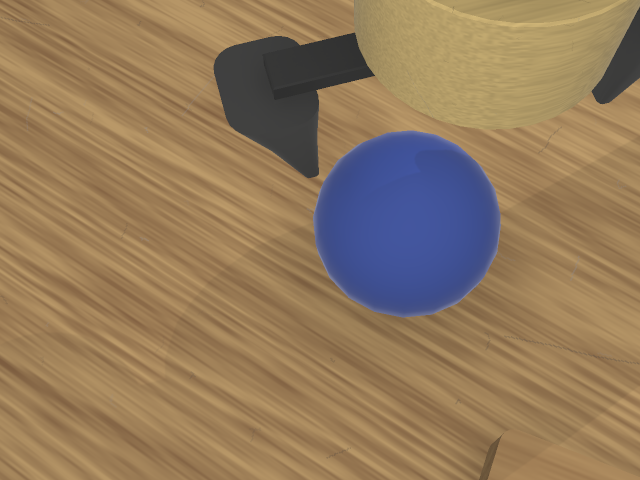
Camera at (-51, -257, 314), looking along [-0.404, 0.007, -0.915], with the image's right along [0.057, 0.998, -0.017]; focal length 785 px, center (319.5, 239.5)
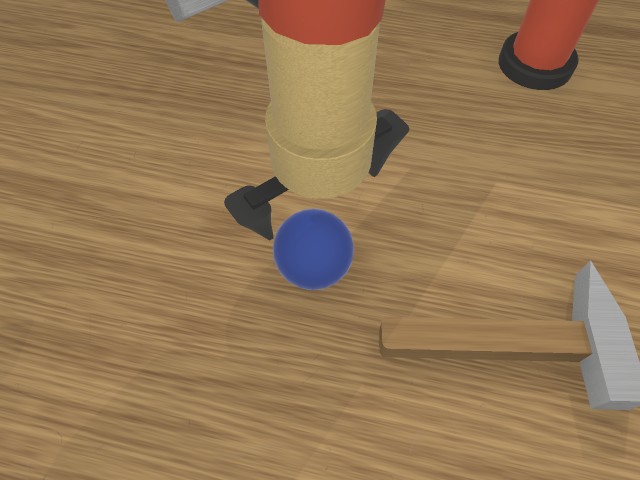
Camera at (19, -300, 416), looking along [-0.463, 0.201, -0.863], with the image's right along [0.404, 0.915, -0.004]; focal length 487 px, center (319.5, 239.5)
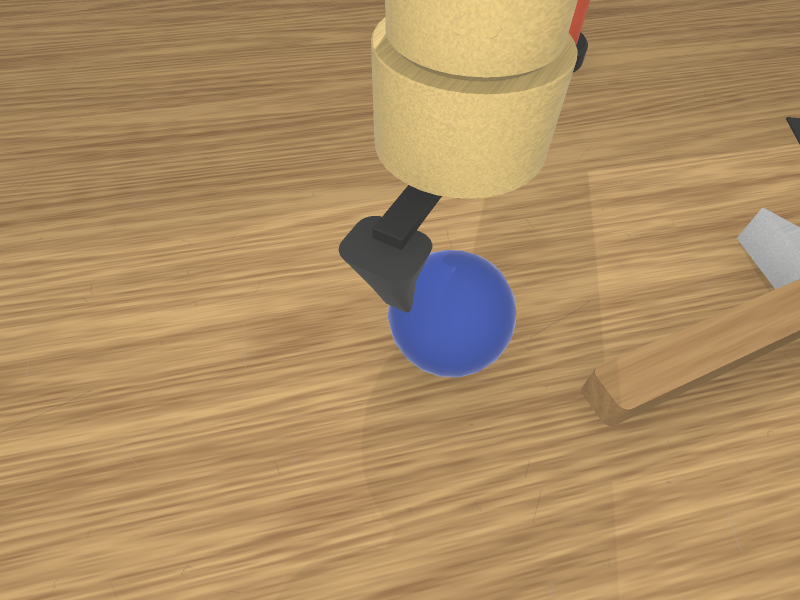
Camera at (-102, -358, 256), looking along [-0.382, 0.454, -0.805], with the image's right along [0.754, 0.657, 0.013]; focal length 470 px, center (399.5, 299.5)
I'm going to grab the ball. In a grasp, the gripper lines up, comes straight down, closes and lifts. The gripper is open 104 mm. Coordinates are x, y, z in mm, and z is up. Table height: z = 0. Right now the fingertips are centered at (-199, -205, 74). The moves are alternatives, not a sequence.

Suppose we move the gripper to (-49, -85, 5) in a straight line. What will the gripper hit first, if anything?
The ball

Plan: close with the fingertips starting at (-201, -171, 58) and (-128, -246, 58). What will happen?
It slips out of the fingers as they lift.

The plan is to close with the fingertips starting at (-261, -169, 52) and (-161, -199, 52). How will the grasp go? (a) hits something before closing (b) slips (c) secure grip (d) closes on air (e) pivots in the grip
a

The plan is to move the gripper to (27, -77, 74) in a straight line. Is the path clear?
Yes

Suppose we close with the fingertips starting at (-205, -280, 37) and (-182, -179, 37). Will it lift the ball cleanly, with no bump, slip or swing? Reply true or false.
true
